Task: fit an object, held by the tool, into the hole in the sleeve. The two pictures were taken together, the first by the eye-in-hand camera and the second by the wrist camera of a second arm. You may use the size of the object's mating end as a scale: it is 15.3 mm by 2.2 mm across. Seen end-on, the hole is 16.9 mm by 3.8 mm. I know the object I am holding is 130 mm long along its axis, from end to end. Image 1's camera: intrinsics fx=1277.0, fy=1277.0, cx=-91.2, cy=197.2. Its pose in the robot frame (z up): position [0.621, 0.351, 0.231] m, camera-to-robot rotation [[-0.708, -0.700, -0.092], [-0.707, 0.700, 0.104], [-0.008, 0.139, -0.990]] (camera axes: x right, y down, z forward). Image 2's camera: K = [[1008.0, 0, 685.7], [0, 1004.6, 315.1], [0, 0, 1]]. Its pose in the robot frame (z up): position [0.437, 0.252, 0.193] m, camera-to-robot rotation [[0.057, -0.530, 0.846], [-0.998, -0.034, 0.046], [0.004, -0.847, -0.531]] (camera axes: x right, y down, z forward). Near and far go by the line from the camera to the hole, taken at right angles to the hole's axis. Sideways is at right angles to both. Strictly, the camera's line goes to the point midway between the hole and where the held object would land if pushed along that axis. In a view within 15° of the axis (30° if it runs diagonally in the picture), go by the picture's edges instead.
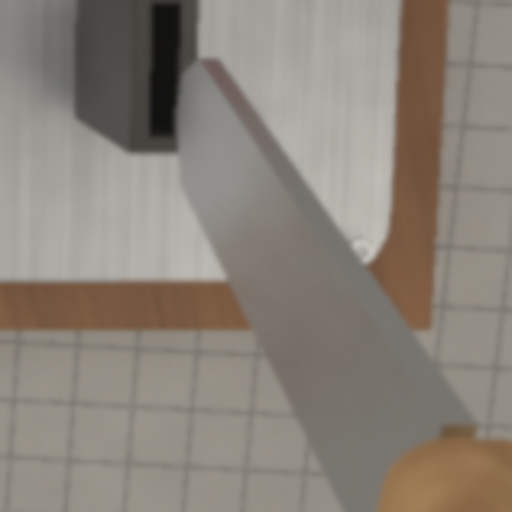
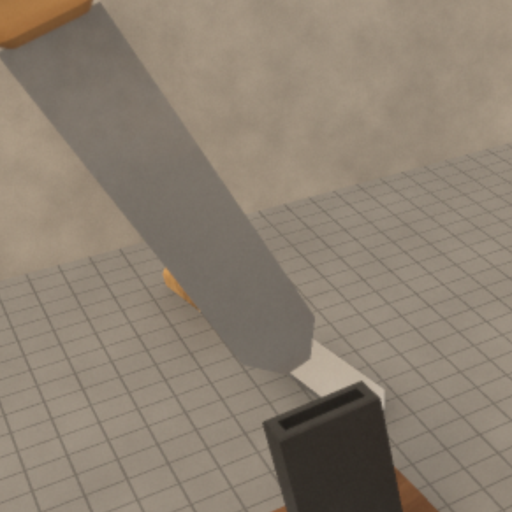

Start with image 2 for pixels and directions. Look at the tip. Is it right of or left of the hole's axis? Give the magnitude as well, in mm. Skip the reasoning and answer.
left, 3 mm
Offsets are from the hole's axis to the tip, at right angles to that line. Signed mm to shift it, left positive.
-3 mm
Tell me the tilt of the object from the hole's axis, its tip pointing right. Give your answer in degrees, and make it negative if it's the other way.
17
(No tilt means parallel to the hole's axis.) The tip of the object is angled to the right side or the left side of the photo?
It is angled to the right side.
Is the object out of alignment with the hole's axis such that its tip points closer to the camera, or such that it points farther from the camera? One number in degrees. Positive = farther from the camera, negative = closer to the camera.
7
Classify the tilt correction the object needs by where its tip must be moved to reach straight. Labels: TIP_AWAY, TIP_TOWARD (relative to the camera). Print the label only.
TIP_TOWARD
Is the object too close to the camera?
Yes.
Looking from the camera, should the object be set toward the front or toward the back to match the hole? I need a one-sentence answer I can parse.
It should be set toward the back.
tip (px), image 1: (183, 96)
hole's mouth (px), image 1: (164, 70)
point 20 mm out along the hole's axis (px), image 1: (199, 77)
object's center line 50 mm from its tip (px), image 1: (316, 321)
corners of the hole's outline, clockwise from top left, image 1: (151, 2), (181, 2), (178, 137), (148, 137)
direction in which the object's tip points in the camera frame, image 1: [-0.02, -0.44, 0.90]
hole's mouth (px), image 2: (322, 408)
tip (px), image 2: (297, 365)
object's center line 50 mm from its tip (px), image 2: (147, 161)
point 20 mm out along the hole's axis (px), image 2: (302, 325)
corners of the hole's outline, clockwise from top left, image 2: (277, 421), (356, 388), (365, 396), (285, 430)
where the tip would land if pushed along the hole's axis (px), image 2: (309, 414)
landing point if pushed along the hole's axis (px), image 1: (164, 91)
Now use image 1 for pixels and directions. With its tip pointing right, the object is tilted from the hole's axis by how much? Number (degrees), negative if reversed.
-2
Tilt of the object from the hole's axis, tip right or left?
left
